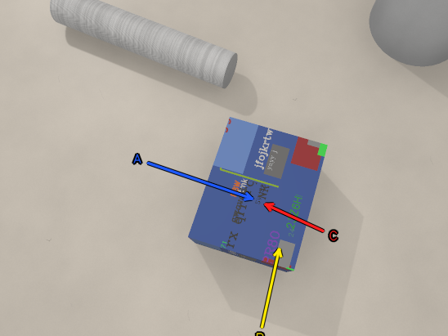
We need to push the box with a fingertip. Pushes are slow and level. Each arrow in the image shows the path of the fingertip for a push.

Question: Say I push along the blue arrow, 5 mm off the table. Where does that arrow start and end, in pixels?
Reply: From (148, 163) to (251, 198)

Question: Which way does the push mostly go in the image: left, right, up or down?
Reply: right

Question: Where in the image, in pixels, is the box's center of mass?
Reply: (258, 196)

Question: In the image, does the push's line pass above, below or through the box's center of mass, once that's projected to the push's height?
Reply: Through it

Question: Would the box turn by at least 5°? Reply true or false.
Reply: false
